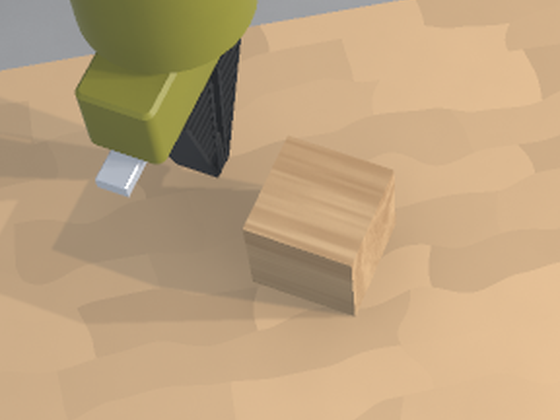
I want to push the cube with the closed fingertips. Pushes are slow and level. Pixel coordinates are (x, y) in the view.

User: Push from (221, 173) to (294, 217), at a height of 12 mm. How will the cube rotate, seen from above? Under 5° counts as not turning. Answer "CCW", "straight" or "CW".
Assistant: straight
